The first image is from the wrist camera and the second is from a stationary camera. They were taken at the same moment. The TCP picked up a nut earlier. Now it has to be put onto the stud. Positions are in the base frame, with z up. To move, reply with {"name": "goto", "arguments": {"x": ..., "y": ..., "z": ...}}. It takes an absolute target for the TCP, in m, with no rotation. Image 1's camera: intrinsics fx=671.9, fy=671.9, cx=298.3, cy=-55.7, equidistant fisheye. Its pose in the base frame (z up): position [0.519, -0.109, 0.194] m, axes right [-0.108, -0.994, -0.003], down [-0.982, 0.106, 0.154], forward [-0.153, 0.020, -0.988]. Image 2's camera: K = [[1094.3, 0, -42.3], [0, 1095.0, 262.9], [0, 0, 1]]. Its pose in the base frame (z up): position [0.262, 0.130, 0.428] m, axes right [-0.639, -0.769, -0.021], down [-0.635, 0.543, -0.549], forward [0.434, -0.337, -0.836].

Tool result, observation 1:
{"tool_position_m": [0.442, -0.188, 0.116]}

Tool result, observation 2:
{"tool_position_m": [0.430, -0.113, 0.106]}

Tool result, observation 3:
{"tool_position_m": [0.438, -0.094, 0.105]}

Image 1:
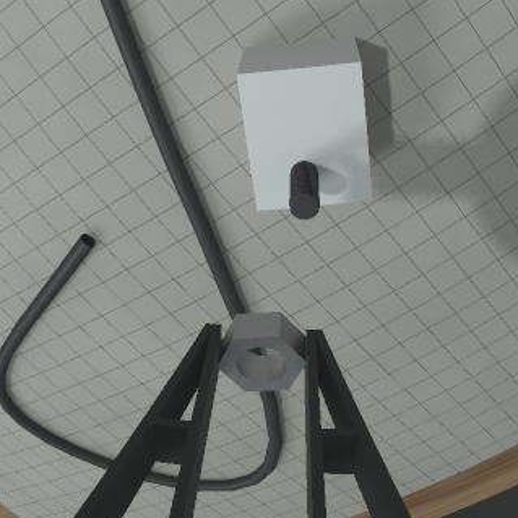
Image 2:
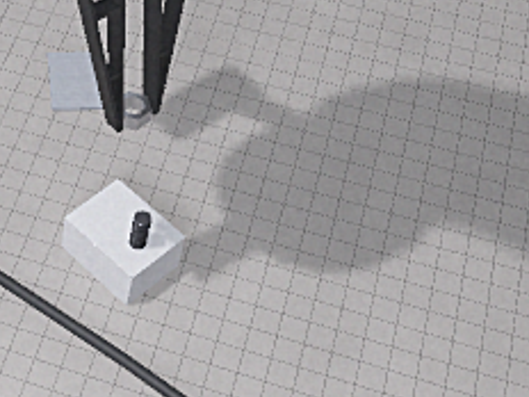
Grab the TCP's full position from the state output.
[0.438, -0.094, 0.105]
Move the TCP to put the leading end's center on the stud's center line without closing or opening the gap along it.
{"name": "goto", "arguments": {"x": 0.428, "y": -0.100, "z": 0.105}}
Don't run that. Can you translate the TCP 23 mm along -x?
{"name": "goto", "arguments": {"x": 0.415, "y": -0.094, "z": 0.105}}
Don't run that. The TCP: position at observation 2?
[0.430, -0.113, 0.106]
